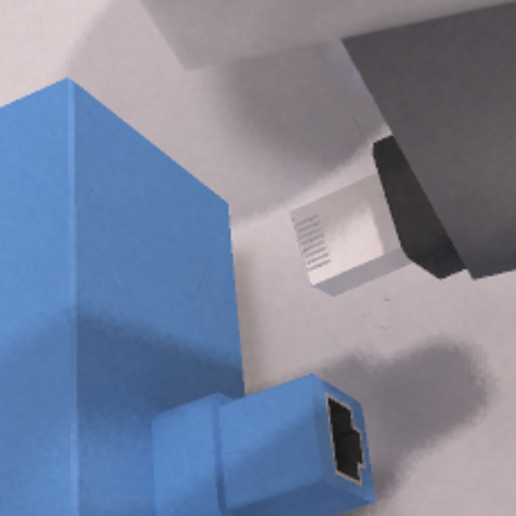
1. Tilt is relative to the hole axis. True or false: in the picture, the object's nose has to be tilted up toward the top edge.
True
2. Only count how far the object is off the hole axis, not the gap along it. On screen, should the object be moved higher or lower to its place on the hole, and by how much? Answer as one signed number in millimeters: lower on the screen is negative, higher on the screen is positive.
-27 mm
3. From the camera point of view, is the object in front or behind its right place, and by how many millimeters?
In front, 11 mm
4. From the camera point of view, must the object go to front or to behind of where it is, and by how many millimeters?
To behind, 11 mm
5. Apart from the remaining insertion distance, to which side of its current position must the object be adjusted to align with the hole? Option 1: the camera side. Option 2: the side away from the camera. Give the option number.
2
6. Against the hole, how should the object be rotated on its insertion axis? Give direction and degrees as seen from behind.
Clockwise 10°
